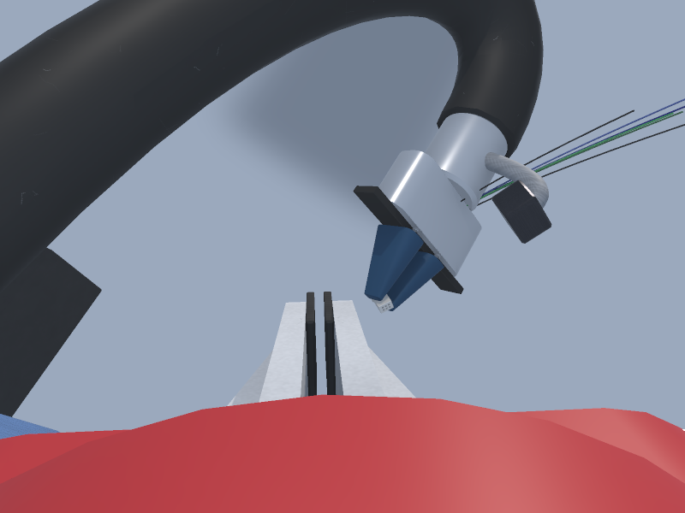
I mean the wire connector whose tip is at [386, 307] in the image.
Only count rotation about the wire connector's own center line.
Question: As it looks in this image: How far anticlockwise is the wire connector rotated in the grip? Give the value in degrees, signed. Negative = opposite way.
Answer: -17.7
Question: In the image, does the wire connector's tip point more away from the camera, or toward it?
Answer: toward
